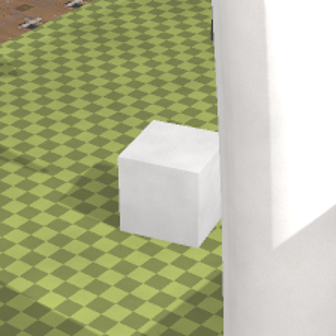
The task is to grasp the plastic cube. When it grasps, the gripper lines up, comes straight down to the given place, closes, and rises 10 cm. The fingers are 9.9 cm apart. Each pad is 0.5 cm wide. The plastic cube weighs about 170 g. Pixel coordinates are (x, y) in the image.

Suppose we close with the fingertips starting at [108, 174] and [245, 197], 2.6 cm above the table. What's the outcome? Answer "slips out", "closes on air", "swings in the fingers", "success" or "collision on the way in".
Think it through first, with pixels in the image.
Way in: clear.
The fingers overlap it by 3.1 cm from their tips.
Width at the pads: 5.7 cm
Once gripped, the pads press on it head-on.
Weight: about 170 g
Center of mass: [175, 182], 0.1 cm horizontally from the middle of where it's gripped
The pads can hold that.
Answer: success
